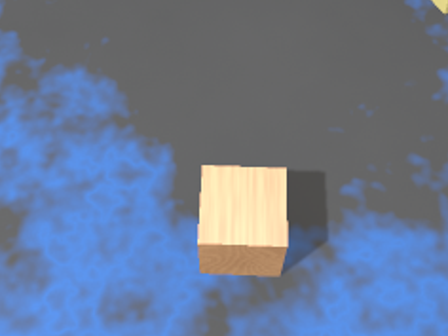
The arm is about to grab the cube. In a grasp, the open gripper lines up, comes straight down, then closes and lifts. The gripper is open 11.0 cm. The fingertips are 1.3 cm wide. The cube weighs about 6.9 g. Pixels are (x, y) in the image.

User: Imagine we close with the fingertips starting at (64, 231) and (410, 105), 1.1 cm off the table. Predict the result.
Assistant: It slips out as the fingers close.
